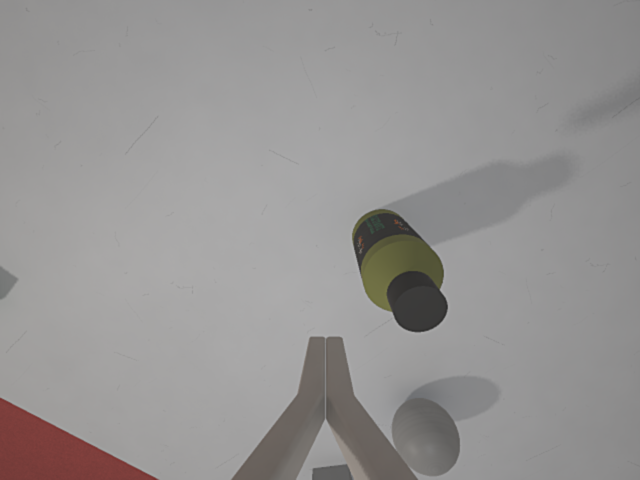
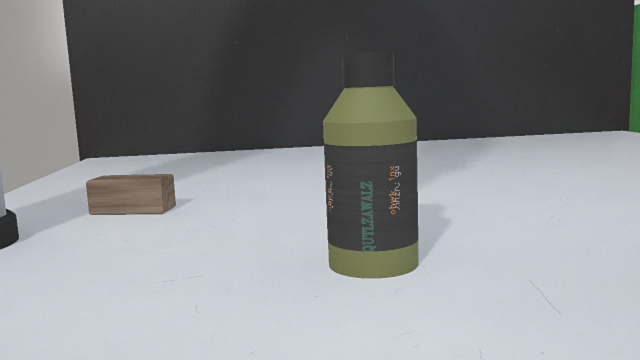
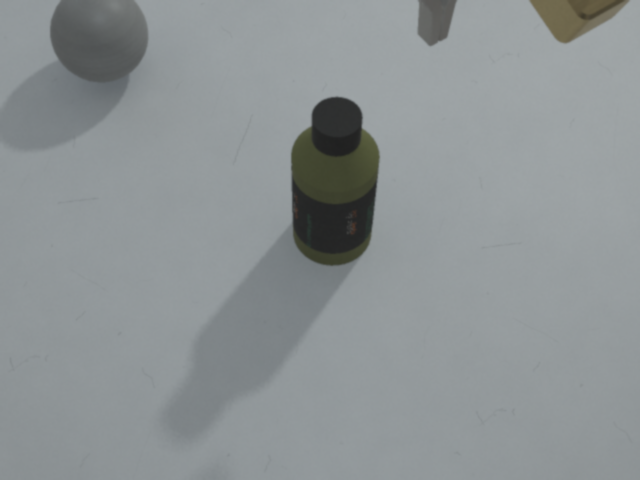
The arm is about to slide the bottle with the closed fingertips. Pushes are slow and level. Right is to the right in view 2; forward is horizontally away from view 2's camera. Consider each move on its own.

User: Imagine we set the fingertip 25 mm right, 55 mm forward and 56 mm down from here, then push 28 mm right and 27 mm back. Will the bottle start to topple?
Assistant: Yes

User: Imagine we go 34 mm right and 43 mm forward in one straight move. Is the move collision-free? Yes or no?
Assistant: Yes
